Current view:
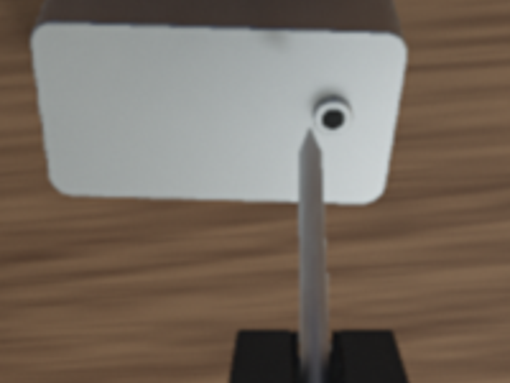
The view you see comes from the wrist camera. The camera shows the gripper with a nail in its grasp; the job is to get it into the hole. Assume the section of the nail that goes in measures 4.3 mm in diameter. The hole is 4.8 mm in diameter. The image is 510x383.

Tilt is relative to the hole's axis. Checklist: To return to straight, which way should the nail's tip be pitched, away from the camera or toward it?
The tip should be pitched 9° away from the camera.

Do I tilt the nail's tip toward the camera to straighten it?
No.

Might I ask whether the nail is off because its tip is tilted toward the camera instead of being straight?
Yes

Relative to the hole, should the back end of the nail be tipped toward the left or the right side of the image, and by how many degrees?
Toward the right side, 3 degrees

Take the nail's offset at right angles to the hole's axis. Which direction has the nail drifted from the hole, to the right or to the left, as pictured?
It has drifted to the left.

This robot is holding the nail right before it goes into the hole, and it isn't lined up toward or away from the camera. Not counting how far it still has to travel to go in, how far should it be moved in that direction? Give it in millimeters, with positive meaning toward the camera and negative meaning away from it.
-4.3 mm

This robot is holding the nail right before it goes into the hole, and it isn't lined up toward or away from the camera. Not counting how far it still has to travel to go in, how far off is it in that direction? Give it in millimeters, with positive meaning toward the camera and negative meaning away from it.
+4.3 mm

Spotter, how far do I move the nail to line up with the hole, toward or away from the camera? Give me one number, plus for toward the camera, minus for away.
-4.3 mm
